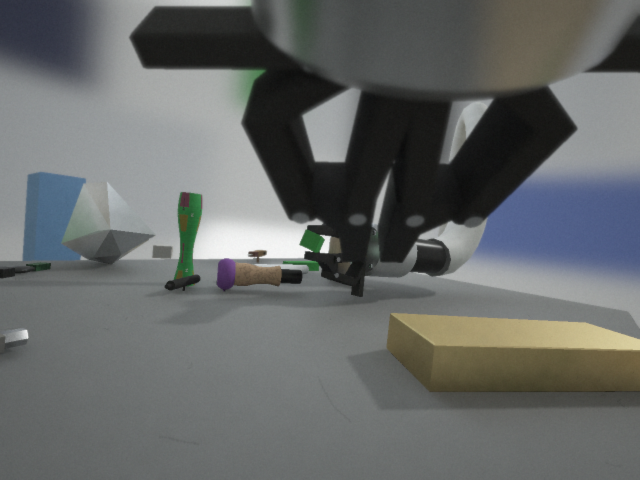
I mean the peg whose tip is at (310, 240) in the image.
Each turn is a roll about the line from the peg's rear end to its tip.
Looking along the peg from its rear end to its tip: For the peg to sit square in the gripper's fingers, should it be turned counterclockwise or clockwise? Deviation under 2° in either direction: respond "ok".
Clockwise

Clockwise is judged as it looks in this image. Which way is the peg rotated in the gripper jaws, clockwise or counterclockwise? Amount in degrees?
18° clockwise

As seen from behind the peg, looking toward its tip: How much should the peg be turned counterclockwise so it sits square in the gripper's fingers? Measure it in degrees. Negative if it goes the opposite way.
-18
